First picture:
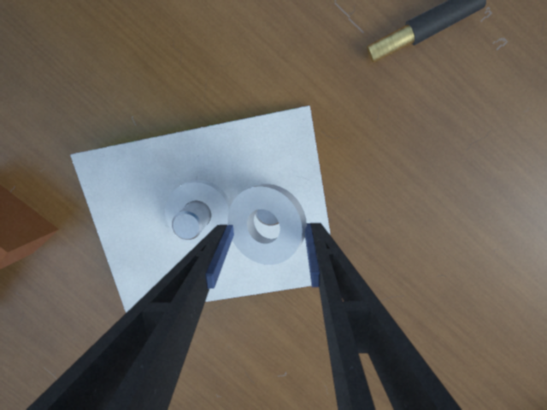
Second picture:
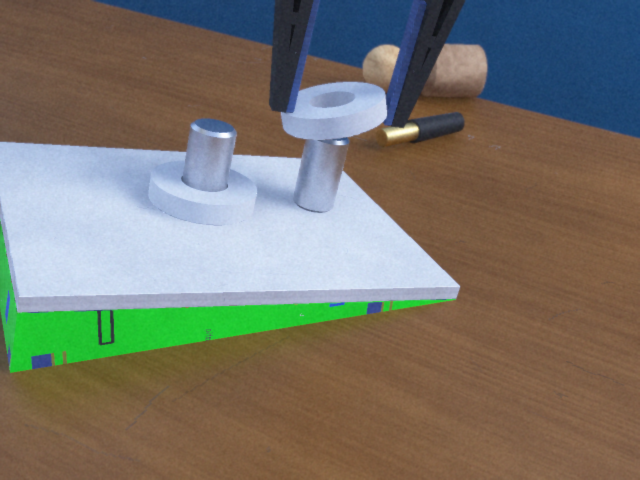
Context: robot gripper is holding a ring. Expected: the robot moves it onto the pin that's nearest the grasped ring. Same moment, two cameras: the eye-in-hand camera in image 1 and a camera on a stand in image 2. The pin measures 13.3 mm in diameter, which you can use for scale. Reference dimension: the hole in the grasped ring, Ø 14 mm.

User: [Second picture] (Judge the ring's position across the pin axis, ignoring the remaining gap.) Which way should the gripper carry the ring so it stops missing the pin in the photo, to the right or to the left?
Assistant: It should carry it to the left.
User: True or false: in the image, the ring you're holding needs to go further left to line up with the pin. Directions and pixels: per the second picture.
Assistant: True
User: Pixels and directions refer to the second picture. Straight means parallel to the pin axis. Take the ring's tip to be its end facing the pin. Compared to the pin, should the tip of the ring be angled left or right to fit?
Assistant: Left.
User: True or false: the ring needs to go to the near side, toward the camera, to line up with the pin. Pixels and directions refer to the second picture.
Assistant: False
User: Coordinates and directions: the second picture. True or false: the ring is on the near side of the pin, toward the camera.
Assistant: True
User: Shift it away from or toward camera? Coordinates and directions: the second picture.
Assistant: Away
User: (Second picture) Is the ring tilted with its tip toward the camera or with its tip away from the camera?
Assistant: It's tilted 5° with its tip away from the camera.
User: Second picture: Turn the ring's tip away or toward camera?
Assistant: toward
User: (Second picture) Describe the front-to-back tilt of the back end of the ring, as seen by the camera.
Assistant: Leaning toward the camera
